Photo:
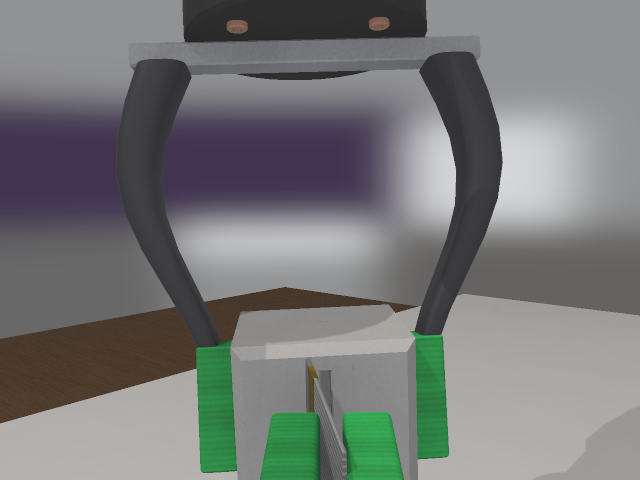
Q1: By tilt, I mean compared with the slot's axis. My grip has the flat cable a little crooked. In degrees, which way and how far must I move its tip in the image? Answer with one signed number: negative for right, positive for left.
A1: -5.5°
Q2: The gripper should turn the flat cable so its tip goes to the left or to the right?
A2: So the tip goes to the right.
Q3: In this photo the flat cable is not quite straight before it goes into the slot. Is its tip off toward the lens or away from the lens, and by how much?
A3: Toward the lens, 6.9°
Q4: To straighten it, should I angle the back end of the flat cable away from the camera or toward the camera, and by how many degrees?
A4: Toward the camera, 6.9 degrees
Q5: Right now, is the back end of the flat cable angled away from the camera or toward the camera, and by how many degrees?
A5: Away from the camera, 6.9 degrees
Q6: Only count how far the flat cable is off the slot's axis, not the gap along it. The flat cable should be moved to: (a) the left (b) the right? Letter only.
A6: b
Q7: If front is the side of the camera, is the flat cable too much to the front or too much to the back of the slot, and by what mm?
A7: Too much to the front, 5.1 mm.
